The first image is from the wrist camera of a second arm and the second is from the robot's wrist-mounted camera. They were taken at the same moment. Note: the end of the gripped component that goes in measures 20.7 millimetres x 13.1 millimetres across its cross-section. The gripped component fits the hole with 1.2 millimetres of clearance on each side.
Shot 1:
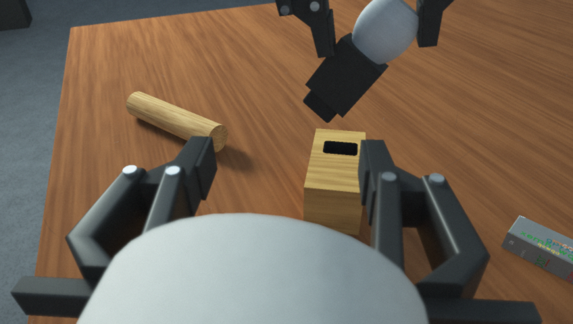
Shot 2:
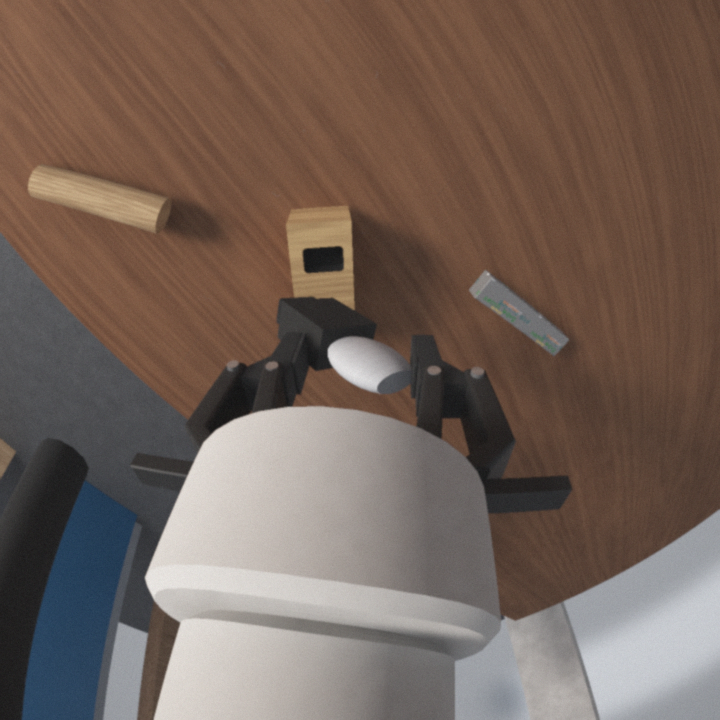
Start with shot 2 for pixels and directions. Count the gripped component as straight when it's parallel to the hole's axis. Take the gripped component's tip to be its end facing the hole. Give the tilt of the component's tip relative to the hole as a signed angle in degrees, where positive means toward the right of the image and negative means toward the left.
-33.1°
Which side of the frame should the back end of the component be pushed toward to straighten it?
Left
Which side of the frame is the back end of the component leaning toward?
Right
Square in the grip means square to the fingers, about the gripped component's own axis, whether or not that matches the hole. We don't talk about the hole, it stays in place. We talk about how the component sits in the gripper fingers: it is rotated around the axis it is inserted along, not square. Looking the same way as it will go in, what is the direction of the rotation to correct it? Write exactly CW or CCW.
CCW
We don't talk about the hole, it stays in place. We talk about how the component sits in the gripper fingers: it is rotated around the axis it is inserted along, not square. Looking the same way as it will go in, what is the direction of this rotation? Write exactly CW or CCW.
CW
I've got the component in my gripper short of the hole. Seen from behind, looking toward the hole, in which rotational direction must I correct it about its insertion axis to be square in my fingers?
Counter-clockwise
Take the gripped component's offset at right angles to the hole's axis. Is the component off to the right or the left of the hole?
It's off to the left.
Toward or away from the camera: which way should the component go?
Toward the camera
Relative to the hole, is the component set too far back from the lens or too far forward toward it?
Too far back from the lens, 14.2 mm.
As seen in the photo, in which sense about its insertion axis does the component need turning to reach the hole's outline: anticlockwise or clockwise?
anticlockwise
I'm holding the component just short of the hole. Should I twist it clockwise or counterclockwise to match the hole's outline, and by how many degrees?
Counterclockwise, 16.6 degrees.
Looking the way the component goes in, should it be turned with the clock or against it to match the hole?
Against it
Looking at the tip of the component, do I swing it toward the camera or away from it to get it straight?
Toward
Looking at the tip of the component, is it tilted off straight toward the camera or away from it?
Away
